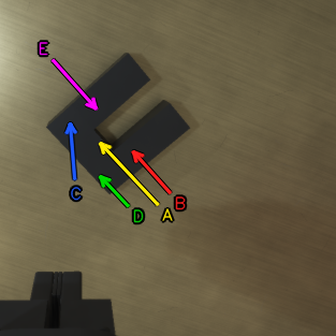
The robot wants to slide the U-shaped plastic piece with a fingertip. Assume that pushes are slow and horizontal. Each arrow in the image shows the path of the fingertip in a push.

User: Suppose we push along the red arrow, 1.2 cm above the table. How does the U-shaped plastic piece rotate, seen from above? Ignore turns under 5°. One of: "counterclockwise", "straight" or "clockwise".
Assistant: straight
